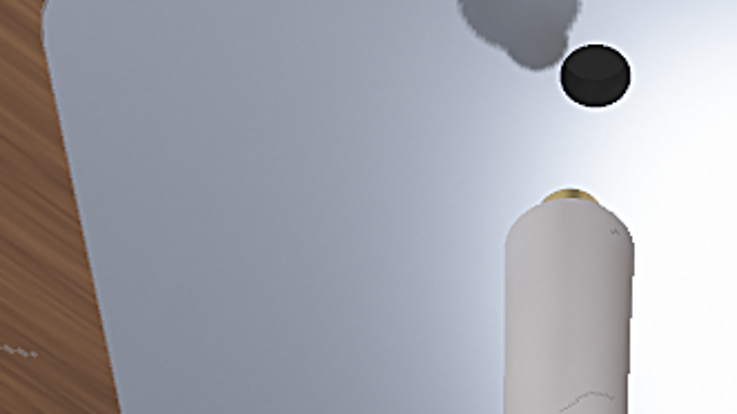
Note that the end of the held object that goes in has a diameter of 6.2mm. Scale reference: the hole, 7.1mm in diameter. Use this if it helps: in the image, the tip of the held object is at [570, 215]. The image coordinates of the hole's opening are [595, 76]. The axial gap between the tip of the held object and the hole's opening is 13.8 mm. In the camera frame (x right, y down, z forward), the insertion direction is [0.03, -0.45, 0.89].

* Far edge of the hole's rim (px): [595, 107]
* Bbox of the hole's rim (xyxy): [560, 44, 631, 107]
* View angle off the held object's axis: 33.0 degrees
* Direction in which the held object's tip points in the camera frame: [0.03, -0.45, 0.89]
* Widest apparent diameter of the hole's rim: 71 px
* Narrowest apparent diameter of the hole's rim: 63 px
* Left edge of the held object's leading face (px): [536, 215]
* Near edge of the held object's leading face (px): [570, 186]
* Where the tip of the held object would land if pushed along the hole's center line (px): [572, 141]
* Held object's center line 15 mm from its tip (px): [568, 315]

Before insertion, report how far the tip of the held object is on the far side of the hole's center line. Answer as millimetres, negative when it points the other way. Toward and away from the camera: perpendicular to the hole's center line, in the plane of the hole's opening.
7.4

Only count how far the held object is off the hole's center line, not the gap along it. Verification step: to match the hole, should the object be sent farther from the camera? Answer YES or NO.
NO
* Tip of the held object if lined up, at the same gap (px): [596, 145]
